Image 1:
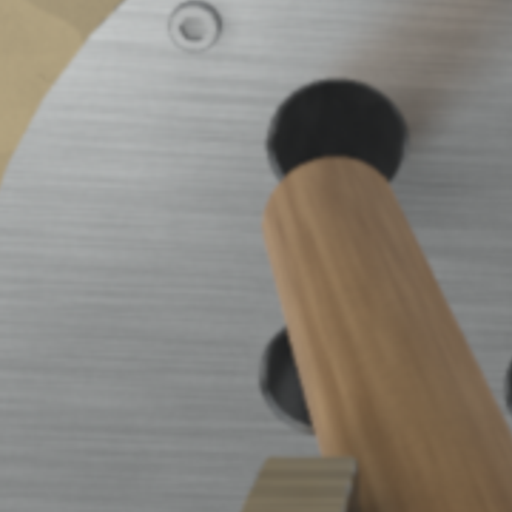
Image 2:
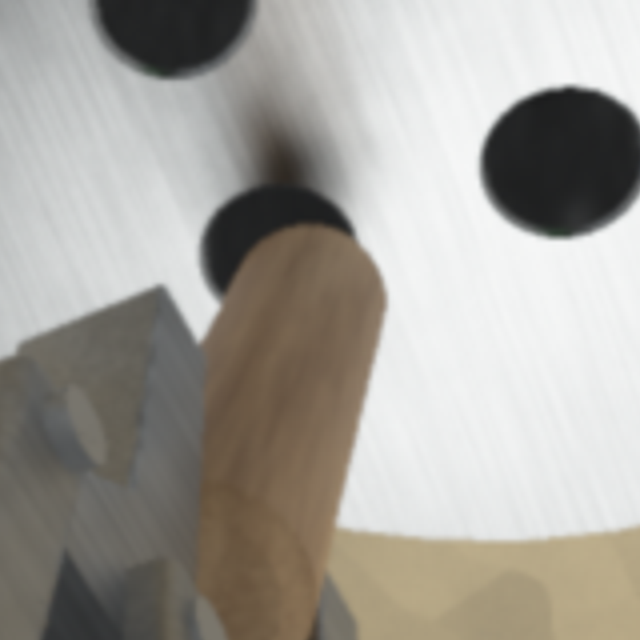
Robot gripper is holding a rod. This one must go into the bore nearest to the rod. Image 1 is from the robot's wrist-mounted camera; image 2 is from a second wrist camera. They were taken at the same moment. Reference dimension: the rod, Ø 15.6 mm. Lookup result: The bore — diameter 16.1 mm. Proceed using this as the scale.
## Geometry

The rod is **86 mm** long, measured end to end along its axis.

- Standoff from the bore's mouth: 12 mm
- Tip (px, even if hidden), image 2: (312, 295)
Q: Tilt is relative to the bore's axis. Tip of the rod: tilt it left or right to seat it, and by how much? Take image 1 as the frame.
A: Right by 13.2°
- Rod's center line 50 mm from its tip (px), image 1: (414, 442)
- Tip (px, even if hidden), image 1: (328, 214)
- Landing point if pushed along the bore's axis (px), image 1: (337, 175)
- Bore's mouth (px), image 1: (338, 146)
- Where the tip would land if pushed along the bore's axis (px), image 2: (312, 245)
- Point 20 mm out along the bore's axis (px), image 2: (276, 341)
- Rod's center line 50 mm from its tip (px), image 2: (257, 438)
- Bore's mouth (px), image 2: (278, 257)
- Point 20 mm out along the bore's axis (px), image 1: (322, 210)
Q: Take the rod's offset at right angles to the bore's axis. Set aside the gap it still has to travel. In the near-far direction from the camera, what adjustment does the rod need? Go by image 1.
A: Move it nearer the camera.
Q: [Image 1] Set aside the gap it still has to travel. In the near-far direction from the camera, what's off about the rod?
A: It's too far from the camera.
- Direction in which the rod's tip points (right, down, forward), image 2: [0.26, -0.23, 0.94]
